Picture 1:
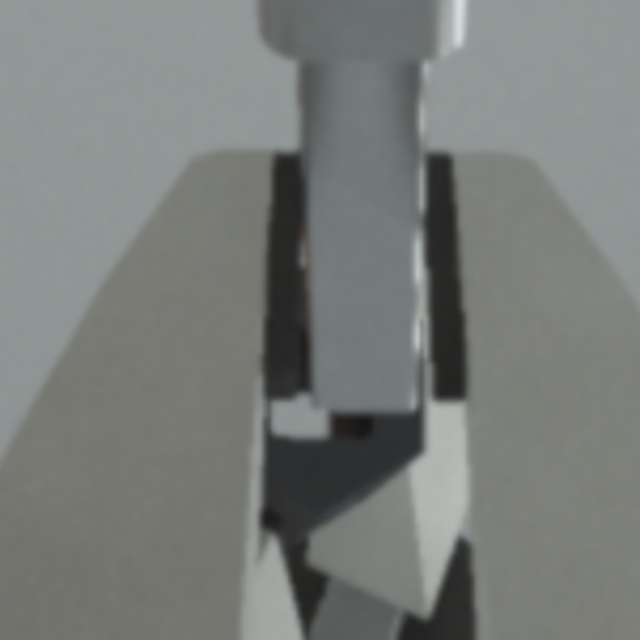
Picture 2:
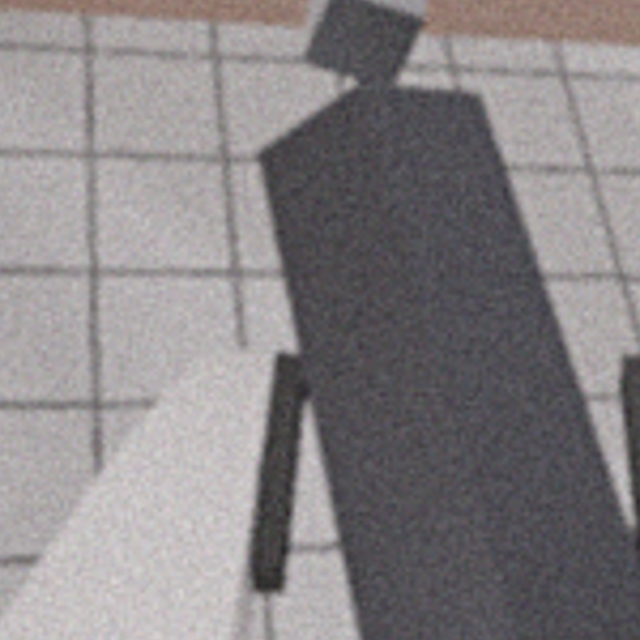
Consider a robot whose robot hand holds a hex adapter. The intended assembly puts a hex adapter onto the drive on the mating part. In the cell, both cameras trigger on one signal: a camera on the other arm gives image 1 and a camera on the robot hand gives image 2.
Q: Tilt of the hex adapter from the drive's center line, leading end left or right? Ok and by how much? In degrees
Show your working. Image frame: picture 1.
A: Leading end at (322,380)
30 mm back along its center line: (299,420)
If it were straight, that would be at (327,517)
The difference has a component of 27.5 px left
At about 8.95 px/mm, that's 27.5 / 8.95 = 3.1 mm
Its back end leans asin(3.1 / 30) = 6° that way, so its leading end points right
So: right, 6°
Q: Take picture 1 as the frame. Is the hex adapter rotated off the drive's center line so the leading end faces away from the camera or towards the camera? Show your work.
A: Leading end at (322,380)
30 mm back along its center line: (299,420)
If it were straight, that would be at (327,517)
The difference has a component of 89.7 px away from the camera
At about 9.27 px/mm, that's 89.7 / 9.27 = 9.7 mm
Its back end leans asin(9.7 / 30) = 19° that way, so its leading end points towards the camera
So: towards
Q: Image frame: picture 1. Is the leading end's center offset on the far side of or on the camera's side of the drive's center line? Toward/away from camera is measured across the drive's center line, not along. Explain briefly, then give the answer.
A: Picture 1: leading end at (322,380), drive at (363,359)
Picture 2: leading end at (377,157), drive at (363,40)
Let g be the gap along the axis, d the offset away from picture 1's camera, and s the offset to the right in picture 1
s ≈ -4.0 mm
In picture 1 it looks 2.0 mm out along the axis: 0.46 g - 0.89 d - 0.02 s = 2.0
In picture 2 it looks 10.4 mm out along the axis: 0.6 g + 0.24 d - 0.76 s = 10.4
Solving: g = 10.9 mm, d = 3.5 mm
So: far side
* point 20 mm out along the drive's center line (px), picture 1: (364,460)
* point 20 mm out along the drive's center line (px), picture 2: (351,182)
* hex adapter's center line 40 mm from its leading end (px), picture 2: (495,589)
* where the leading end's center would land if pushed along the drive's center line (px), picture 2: (382,82)
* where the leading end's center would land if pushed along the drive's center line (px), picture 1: (320,322)
